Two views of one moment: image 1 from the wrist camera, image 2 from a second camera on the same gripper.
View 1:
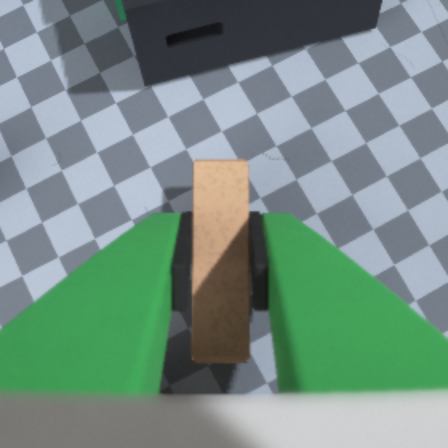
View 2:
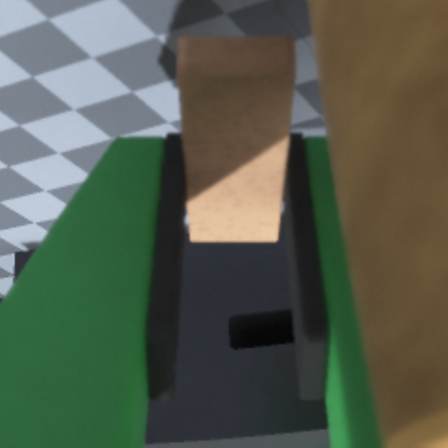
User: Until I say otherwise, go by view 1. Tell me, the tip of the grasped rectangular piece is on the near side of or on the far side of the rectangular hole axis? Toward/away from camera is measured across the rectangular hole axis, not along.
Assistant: far side
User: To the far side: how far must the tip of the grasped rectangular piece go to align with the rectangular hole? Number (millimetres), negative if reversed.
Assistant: -5
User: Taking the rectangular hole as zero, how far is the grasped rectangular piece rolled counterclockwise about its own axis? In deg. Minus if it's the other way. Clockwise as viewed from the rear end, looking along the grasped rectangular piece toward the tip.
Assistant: -1.8
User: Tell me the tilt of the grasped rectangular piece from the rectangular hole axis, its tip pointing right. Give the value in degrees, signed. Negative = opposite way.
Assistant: 15.1
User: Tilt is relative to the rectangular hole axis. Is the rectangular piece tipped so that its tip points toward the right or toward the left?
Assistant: Its tip points toward the right.
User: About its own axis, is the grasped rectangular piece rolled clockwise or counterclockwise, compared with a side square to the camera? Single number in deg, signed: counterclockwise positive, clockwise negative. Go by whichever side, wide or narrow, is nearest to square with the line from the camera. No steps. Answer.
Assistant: 0.3
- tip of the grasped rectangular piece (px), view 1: (220, 161)
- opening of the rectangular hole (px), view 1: (194, 34)
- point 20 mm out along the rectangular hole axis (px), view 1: (219, 118)
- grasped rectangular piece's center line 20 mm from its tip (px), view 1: (220, 257)
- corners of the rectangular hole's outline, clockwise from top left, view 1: (165, 35), (222, 21), (223, 34), (167, 48)
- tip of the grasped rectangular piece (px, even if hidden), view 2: (233, 229)
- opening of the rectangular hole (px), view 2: (269, 328)
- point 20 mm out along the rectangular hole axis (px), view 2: (234, 285)
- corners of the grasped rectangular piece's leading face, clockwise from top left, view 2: (194, 217), (273, 216), (274, 240), (193, 241)
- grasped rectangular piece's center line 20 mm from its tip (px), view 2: (235, 155)
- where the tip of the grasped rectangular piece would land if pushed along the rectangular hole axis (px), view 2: (279, 295)
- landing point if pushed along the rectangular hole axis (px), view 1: (187, 48)
